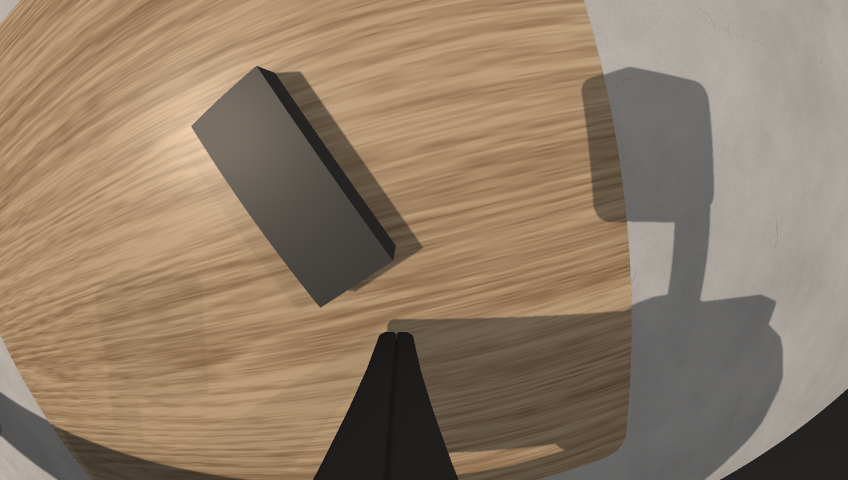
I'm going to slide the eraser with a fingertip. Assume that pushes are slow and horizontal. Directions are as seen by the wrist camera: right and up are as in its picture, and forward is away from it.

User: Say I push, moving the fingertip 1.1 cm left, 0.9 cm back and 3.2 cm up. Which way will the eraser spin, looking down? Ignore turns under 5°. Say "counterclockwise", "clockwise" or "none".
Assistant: counterclockwise

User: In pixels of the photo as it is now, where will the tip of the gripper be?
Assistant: [354, 229]

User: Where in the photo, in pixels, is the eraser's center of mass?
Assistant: [293, 186]

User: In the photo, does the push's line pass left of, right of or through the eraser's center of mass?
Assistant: Right of it
